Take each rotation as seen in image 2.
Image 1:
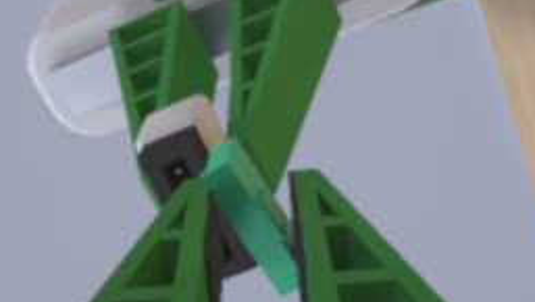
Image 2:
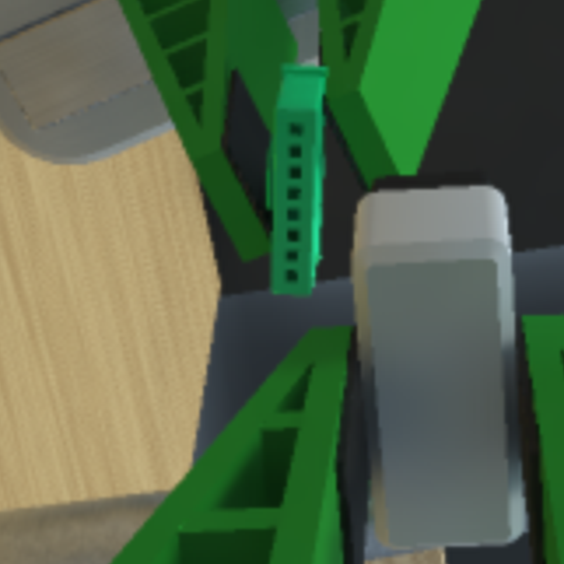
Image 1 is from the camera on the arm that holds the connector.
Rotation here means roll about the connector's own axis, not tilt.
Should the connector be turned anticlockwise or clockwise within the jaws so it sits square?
Anticlockwise

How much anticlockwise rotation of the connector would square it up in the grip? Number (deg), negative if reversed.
27
